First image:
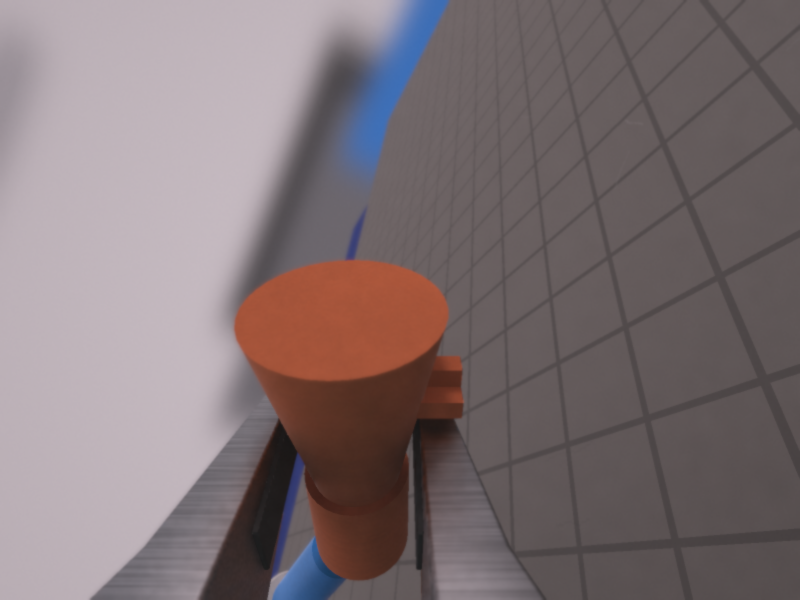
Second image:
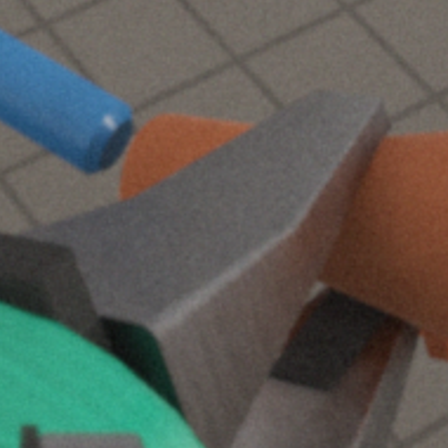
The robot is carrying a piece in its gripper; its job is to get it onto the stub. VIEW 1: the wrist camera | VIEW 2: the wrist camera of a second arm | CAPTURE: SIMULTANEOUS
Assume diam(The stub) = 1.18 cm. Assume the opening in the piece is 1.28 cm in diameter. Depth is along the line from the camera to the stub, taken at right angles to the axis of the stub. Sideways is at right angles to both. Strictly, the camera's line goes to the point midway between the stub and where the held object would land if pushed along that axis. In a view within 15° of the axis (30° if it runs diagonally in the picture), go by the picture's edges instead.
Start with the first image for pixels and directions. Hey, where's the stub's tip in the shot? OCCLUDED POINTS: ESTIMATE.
(339,546)
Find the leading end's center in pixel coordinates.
(362,531)
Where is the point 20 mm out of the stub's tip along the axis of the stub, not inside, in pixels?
(375,503)
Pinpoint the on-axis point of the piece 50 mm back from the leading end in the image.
(348,358)
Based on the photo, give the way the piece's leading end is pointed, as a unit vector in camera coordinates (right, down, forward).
[0.00, 0.85, 0.53]
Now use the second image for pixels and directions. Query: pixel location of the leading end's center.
(161,182)
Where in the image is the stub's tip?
(116,145)
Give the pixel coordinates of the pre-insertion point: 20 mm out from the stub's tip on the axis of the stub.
(230,213)
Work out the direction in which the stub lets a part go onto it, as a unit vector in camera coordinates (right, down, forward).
[-0.80, -0.46, 0.39]
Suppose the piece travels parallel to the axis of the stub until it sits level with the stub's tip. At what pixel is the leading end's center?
(115,154)
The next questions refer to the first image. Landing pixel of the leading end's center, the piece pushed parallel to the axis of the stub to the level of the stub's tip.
(348,548)
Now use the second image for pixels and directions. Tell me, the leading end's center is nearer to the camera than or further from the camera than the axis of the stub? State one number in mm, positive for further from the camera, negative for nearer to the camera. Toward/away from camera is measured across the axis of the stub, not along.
1.9
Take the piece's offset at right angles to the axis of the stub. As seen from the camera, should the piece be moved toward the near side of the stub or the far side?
near
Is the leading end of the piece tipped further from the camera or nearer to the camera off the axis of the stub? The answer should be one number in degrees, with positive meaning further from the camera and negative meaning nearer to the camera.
21
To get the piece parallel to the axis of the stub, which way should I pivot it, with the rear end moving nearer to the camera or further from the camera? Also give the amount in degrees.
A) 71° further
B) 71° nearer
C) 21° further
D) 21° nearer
C
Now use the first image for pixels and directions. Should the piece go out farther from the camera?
No
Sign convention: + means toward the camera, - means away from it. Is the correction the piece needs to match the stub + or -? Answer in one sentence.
The correction is +.
